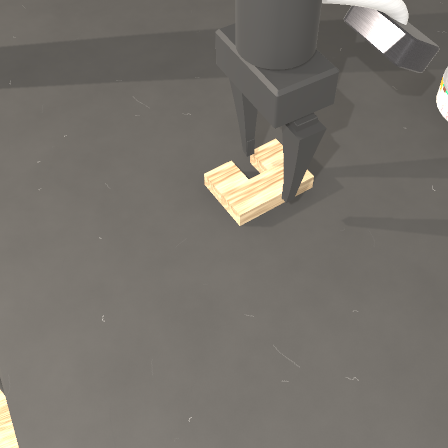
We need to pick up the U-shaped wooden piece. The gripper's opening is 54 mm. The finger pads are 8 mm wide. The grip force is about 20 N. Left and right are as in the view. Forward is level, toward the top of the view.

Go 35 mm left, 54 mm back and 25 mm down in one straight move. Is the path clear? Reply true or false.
false
